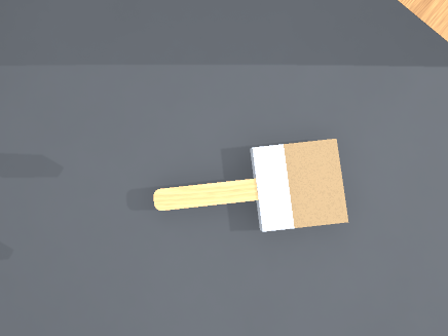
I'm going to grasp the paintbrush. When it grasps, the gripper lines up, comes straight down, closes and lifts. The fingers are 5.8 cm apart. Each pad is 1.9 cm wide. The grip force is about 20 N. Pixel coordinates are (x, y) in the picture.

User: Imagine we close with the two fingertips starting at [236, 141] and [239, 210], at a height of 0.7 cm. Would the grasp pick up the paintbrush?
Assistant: Yes
